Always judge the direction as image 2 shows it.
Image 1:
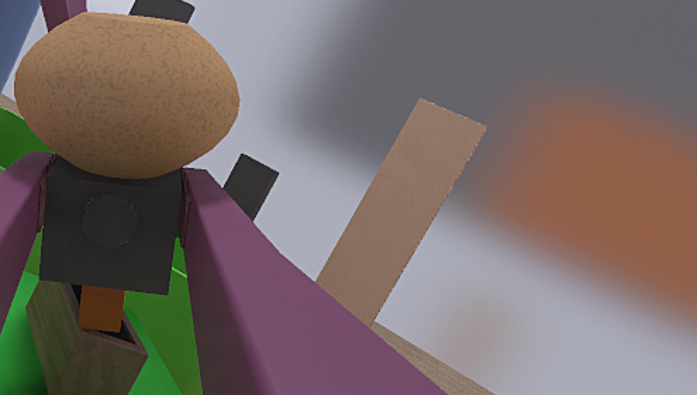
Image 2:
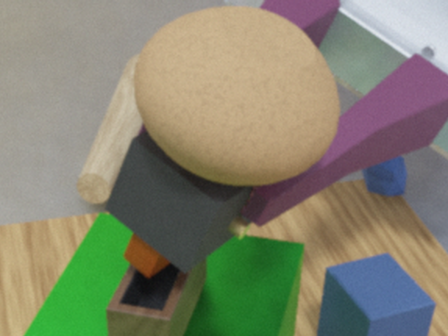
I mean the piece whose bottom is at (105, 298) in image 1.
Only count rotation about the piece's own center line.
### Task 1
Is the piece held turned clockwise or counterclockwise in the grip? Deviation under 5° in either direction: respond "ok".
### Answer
ok
